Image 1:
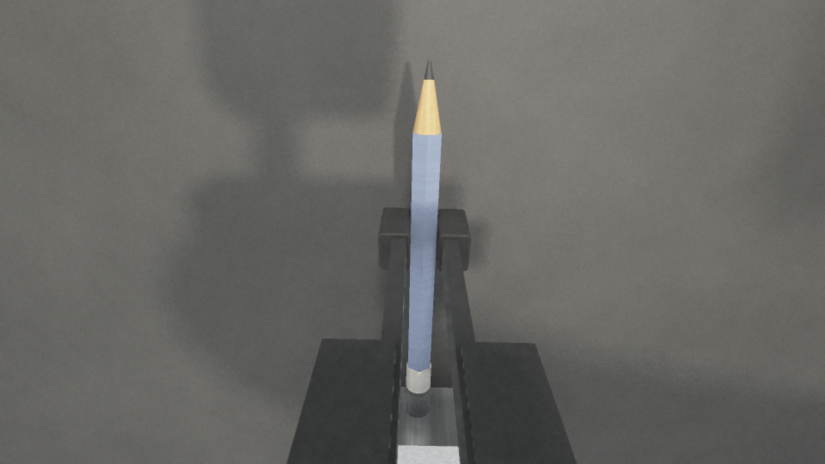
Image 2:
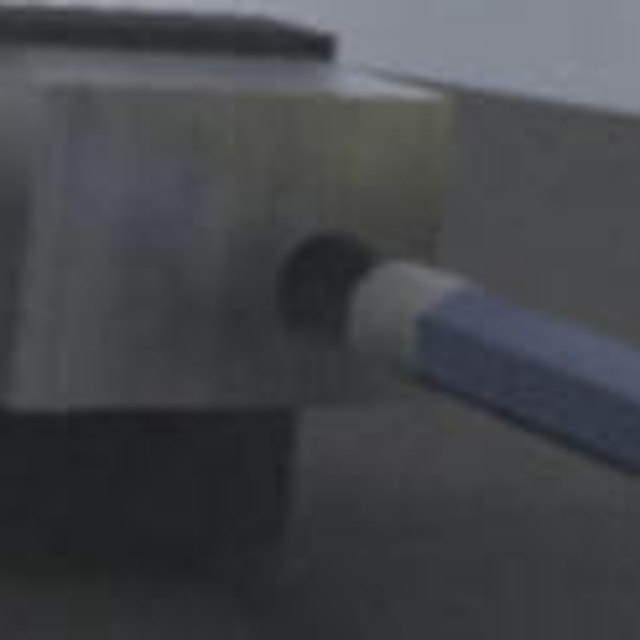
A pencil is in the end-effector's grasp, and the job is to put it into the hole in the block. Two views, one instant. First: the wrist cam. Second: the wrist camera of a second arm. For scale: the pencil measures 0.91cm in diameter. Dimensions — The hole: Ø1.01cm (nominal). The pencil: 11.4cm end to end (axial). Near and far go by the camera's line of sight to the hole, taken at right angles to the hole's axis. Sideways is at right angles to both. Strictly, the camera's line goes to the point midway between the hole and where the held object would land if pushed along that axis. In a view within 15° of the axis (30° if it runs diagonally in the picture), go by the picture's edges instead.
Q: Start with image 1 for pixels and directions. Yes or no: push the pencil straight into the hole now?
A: Yes. It's lined up and straight, so guide it straight in.

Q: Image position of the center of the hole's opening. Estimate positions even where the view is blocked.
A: [417, 407]

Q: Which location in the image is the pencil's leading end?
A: [418, 386]

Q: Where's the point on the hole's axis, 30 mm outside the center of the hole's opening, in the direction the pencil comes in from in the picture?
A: [419, 346]

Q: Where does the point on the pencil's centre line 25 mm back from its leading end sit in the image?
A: [420, 333]

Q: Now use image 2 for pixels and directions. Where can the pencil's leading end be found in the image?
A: [389, 314]

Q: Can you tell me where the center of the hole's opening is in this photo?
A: [328, 289]

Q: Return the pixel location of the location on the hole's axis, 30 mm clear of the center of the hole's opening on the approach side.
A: [504, 360]

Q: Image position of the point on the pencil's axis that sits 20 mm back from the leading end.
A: [511, 363]

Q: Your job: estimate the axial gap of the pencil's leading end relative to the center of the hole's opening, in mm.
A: 11

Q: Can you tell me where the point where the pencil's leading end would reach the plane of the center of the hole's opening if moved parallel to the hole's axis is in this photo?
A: [328, 289]

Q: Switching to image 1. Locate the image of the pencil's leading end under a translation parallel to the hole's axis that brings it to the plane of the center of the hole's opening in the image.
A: [417, 407]

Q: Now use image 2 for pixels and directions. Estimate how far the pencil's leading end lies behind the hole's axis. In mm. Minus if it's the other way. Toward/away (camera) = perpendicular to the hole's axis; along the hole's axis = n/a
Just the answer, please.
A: 0
